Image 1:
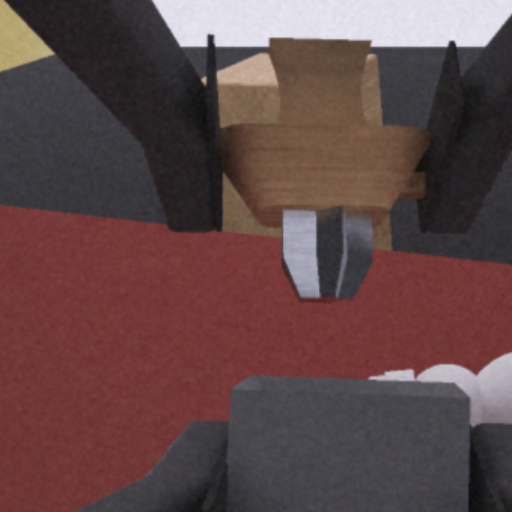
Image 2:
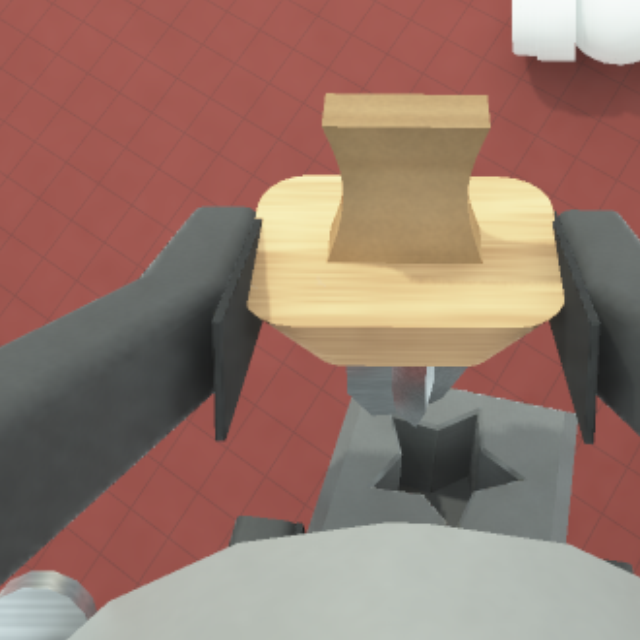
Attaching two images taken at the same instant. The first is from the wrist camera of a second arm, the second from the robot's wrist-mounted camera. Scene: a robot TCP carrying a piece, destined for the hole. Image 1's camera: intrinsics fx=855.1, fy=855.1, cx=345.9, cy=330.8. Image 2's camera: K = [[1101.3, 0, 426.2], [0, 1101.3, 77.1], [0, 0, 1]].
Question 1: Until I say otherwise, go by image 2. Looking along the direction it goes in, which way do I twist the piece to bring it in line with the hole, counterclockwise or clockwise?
Twist it 11° clockwise.

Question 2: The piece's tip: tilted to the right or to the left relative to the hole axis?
Right

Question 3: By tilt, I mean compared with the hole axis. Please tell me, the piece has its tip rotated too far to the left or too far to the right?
Too far to the right.

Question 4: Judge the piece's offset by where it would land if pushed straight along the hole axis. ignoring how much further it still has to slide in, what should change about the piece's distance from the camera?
make it farther
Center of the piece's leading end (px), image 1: [323, 300]
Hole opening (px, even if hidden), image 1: [357, 389]
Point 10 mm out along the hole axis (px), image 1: [359, 335]
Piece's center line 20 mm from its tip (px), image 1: [322, 192]
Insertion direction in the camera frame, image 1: [-0.04, 0.99, -0.13]
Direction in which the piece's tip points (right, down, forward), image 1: [0.02, 0.99, -0.11]
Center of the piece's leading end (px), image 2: [403, 398]
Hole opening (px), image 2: [443, 461]
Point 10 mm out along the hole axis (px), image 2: [449, 415]
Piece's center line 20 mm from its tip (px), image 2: [404, 290]
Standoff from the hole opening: 15.8 mm
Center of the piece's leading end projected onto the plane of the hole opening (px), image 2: [396, 473]
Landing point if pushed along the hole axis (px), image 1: [319, 387]

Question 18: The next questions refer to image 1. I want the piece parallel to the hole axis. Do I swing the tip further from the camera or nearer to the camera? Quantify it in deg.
1° nearer

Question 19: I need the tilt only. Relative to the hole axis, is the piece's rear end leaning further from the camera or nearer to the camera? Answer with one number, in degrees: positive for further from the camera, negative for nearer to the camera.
-1
